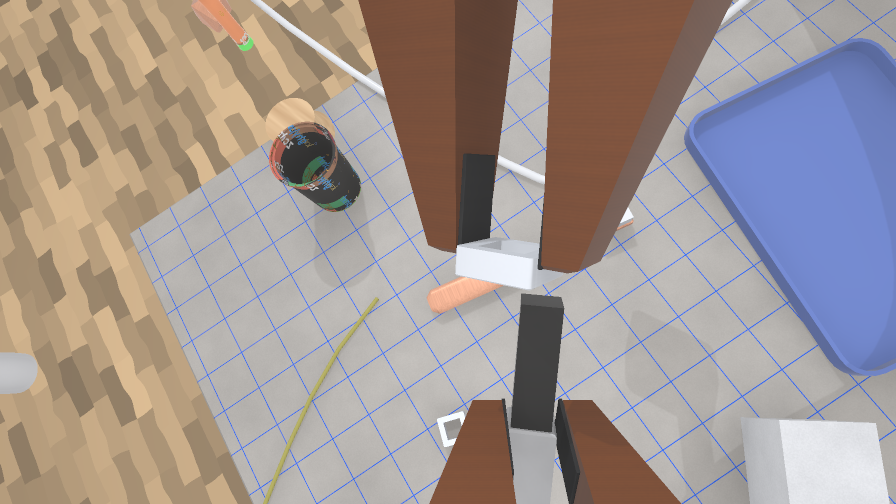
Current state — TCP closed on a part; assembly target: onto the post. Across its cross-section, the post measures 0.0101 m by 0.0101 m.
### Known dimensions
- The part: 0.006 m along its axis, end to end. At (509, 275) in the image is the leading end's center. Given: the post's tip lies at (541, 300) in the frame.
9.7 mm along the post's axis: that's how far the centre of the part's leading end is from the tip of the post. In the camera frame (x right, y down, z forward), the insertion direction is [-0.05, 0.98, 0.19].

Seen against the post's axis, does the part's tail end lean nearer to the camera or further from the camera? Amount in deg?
0.0 degrees
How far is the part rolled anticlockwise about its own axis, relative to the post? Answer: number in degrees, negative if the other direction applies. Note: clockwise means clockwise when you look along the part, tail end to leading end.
-25.2
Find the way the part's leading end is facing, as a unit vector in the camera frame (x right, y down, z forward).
[-0.05, 0.98, 0.19]
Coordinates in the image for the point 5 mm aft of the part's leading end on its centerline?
(511, 252)
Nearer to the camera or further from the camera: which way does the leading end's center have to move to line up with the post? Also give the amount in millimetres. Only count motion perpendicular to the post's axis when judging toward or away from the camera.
18.2 mm further
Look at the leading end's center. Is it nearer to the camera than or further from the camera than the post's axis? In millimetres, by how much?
18.2 mm nearer
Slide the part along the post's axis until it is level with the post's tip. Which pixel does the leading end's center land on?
(506, 320)
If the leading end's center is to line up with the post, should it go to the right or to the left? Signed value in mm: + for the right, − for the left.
+7.5
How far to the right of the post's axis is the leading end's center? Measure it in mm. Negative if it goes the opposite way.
-7.5
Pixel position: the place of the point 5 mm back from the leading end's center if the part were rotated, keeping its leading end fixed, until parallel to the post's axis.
(511, 252)
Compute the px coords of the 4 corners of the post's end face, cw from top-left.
(521, 293), (561, 296), (564, 308), (520, 304)
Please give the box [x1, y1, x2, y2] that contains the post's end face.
[520, 293, 564, 308]
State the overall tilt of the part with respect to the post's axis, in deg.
0.0
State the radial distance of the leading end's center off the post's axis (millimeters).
19.7
